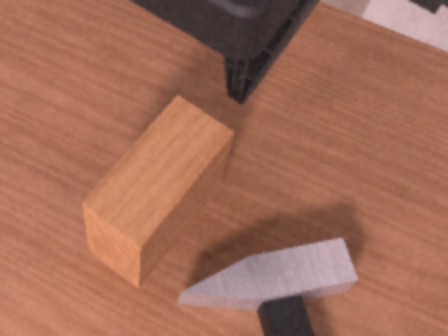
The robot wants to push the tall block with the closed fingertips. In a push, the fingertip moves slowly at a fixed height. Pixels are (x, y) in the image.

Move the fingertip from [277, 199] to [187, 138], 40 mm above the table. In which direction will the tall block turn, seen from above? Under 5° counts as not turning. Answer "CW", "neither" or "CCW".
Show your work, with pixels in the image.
In the image, it goes mostly left.
The center of mass is at [157, 195]. Projected to the push's height, it's at [158, 189].
The push's line passes above the center of mass.
Pushing left, above the center of mass, turns it counterclockwise.
Answer: CCW
